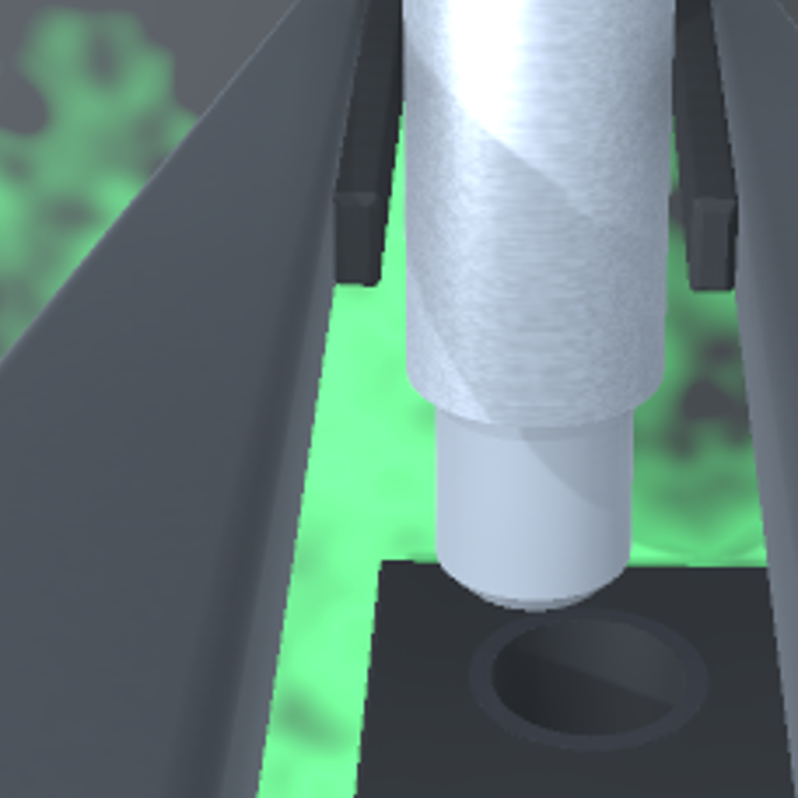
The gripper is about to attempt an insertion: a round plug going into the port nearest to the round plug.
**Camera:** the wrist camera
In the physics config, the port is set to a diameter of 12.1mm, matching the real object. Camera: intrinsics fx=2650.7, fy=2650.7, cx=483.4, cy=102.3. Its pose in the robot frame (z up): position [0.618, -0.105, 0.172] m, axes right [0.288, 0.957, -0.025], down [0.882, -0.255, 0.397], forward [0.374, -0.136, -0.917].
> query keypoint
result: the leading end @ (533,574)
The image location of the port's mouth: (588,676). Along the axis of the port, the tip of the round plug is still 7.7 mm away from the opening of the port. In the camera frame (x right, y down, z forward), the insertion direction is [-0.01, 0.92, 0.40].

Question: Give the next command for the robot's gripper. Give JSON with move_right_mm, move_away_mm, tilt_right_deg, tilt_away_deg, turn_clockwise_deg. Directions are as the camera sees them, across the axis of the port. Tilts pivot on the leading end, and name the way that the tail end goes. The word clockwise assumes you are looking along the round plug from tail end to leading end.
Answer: {"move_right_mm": 3.5, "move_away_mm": 0.4, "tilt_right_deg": 0, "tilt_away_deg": -3, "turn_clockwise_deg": 0}
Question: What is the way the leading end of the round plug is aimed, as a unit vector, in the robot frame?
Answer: [0.96, -0.29, 0.05]
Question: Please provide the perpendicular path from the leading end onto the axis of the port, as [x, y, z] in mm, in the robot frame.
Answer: [1.0, 3.4, -0.4]
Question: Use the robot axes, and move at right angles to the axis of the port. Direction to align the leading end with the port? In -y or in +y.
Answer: +y
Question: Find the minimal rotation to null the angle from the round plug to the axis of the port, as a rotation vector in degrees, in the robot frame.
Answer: [1, 3, 0]
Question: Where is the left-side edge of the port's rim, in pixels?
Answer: (491,673)
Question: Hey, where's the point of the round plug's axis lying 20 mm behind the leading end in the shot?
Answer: (536,274)
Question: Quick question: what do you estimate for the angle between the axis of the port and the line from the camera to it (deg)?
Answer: 54
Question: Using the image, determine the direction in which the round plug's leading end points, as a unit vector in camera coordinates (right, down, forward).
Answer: [0.00, 0.94, 0.35]
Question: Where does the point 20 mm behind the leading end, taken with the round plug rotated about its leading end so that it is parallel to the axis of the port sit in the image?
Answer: (537,281)
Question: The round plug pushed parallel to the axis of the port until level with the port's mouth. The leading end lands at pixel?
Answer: (531,678)
